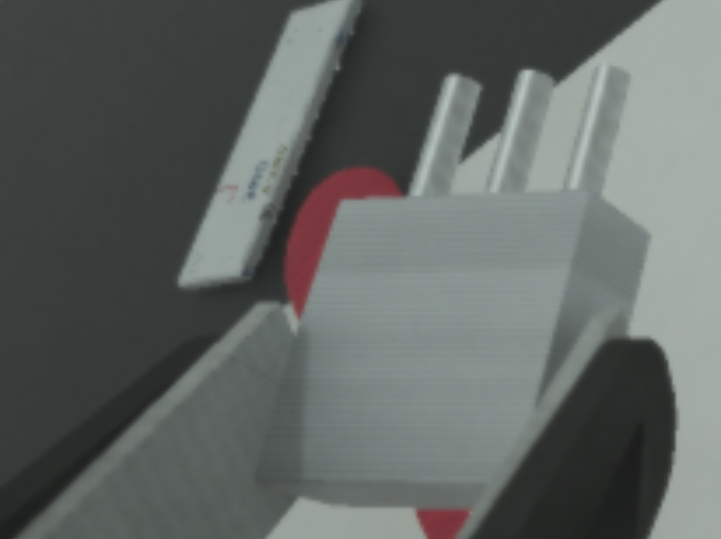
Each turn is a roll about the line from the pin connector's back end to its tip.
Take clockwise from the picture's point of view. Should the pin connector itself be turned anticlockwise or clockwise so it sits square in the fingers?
clockwise

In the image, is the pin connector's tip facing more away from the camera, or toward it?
away
